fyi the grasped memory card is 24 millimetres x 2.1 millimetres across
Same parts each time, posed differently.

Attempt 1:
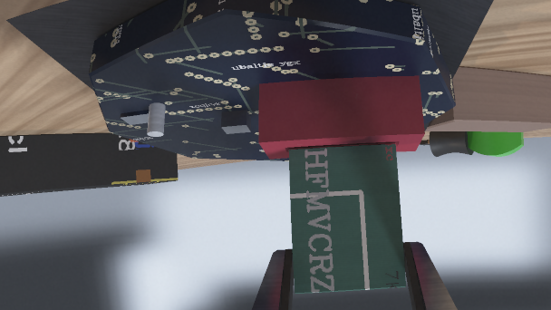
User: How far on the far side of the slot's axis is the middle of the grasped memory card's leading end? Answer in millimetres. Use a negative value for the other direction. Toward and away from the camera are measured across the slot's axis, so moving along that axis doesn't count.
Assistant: 0.0

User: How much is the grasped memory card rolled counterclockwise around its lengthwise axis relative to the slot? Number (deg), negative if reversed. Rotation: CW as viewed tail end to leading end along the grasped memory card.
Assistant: 0

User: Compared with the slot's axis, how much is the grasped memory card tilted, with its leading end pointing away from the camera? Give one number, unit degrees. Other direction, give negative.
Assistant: 0

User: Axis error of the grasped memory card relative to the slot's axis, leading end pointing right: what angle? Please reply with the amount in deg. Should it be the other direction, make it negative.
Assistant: 0

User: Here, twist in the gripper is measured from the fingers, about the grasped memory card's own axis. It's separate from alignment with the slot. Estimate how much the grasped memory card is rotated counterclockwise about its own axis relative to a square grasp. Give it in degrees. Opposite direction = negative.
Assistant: 0

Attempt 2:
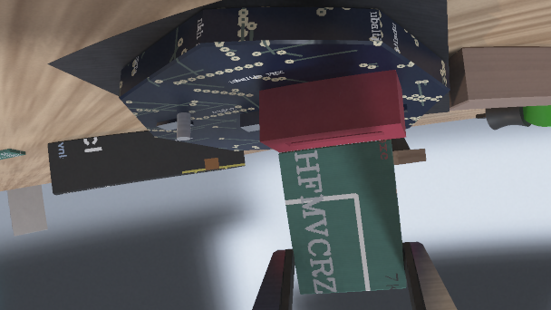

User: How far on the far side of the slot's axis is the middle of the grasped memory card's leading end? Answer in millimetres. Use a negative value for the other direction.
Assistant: -19.6

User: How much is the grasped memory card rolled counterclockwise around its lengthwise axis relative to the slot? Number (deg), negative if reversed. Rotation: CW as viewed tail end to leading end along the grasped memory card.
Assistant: -1

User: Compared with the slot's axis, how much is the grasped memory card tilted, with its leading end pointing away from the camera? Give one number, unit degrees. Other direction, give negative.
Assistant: -15

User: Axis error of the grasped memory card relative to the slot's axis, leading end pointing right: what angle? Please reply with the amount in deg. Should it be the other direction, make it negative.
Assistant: -4

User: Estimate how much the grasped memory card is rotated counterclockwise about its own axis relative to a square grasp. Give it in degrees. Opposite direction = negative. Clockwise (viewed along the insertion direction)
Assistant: 11

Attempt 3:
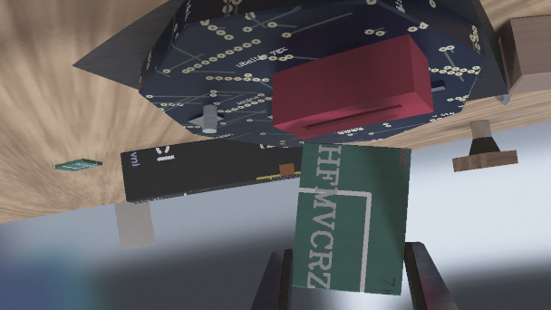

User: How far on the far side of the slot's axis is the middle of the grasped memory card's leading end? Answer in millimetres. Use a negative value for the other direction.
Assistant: -2.3

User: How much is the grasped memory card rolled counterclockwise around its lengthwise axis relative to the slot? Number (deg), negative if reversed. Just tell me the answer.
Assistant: -21

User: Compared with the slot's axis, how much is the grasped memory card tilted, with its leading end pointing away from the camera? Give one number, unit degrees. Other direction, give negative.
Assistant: -4

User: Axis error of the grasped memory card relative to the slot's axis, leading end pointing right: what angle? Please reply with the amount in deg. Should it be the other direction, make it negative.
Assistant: 8

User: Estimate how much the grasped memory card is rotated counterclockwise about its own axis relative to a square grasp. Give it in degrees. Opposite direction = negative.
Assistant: 7

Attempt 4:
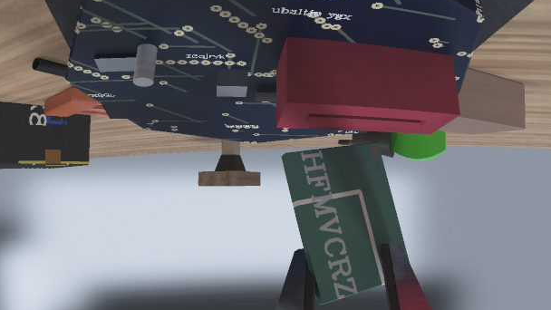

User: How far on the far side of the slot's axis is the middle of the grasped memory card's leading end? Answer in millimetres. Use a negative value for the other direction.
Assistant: 9.2

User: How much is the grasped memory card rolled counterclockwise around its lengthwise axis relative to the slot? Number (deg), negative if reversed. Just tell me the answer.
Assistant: -13

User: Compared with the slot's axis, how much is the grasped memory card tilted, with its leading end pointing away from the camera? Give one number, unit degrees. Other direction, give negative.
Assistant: -4

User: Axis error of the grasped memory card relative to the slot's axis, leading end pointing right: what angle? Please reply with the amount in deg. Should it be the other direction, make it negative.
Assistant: -11

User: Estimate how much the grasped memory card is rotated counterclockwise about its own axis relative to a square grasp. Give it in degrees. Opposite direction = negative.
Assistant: -30

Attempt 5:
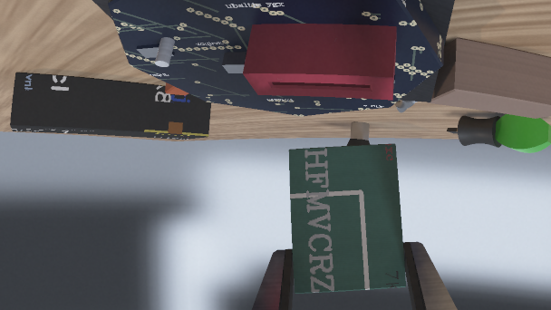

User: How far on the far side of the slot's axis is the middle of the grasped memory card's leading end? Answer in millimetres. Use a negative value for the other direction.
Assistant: -4.0

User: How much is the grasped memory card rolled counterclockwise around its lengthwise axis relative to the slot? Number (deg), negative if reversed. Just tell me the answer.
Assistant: -5

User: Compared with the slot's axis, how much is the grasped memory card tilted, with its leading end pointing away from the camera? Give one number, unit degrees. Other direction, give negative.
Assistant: 1

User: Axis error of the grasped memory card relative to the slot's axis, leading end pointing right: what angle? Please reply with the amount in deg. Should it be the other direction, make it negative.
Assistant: -8

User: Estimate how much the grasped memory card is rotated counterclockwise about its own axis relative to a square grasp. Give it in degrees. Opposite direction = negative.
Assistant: 0

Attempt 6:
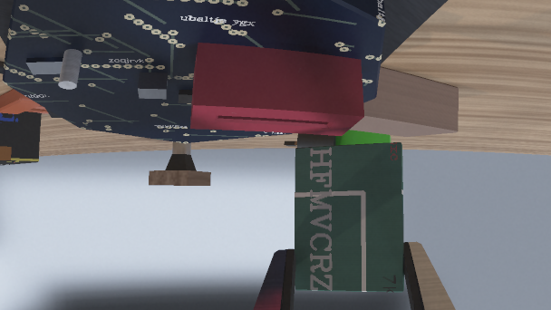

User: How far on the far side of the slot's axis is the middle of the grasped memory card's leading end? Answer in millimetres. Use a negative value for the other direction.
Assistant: 5.0

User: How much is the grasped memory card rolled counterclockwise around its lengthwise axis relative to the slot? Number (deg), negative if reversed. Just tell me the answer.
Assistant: 35

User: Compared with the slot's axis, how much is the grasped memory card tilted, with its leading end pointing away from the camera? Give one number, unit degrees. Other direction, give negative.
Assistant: -4

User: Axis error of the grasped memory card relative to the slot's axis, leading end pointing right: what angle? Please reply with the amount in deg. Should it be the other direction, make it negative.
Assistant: 3

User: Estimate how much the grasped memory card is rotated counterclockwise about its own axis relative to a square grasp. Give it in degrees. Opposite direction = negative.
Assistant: 14

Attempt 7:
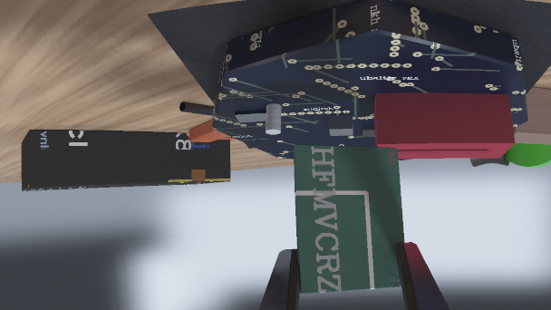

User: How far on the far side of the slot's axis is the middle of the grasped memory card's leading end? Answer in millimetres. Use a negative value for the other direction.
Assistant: -17.6

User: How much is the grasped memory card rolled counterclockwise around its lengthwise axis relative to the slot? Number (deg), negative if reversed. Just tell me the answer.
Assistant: -18

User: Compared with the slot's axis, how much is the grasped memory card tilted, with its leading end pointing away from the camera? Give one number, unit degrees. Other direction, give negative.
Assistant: -2

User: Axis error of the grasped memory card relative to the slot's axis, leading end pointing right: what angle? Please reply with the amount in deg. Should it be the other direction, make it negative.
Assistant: -2

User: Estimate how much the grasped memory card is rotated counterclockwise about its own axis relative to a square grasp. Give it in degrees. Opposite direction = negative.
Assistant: -17
